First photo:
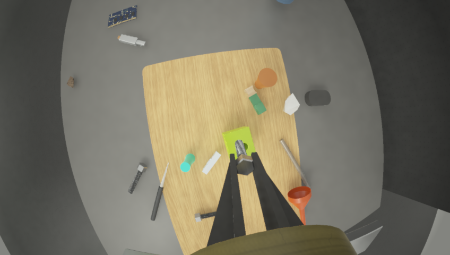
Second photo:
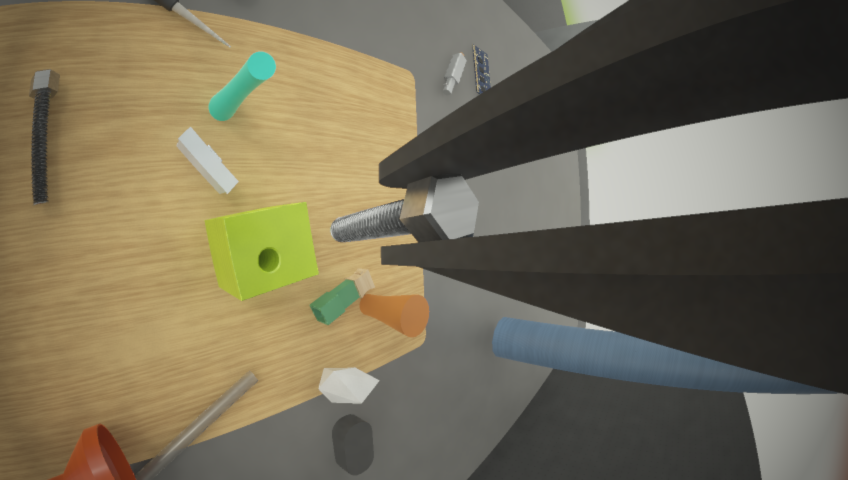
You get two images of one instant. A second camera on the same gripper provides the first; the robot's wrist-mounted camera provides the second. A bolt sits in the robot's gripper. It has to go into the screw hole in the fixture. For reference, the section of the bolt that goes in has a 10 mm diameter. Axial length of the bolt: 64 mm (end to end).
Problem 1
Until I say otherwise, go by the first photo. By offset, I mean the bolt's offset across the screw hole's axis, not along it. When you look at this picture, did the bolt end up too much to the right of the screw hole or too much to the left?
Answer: left
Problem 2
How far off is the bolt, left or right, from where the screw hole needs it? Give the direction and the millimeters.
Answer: 15.5 mm left
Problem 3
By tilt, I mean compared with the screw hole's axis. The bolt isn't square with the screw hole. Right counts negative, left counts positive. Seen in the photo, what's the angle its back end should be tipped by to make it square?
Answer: -4.2°
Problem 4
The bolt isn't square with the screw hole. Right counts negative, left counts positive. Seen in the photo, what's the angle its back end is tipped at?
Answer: 4.2°
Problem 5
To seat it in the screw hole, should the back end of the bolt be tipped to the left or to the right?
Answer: right
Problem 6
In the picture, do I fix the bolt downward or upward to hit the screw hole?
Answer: Fix it downward in the picture.
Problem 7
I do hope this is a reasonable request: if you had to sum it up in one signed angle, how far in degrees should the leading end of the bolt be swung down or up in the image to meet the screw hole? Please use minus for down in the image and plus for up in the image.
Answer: -13.0°
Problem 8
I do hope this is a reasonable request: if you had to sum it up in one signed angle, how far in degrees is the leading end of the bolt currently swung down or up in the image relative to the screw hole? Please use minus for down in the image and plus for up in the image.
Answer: +13.0°
